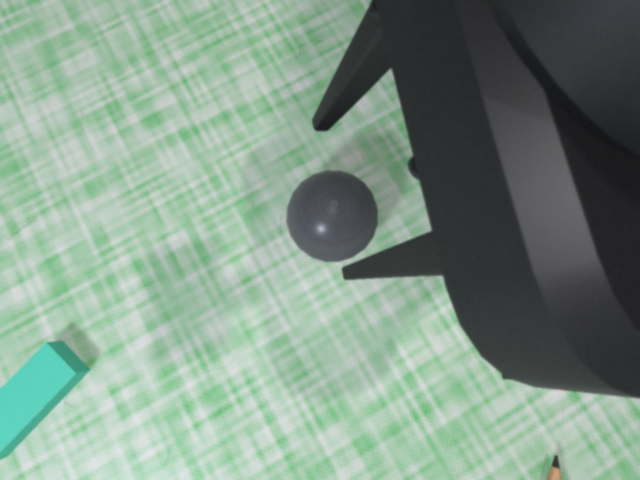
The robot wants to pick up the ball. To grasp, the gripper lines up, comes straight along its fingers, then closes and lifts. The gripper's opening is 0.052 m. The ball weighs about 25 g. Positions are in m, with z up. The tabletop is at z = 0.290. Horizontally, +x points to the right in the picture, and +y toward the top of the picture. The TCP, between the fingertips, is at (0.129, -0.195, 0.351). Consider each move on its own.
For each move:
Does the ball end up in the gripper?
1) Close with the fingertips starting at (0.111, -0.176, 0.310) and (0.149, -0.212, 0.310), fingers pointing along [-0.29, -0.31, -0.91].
Yes.
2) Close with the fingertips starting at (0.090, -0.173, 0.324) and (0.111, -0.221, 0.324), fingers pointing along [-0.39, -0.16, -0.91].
No.
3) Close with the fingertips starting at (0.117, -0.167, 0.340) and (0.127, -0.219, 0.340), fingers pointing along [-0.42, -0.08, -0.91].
No.
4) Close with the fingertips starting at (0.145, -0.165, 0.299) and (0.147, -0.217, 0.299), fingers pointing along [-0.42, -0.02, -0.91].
No.
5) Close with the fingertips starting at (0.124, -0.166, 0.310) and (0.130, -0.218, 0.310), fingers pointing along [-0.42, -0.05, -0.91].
Yes.
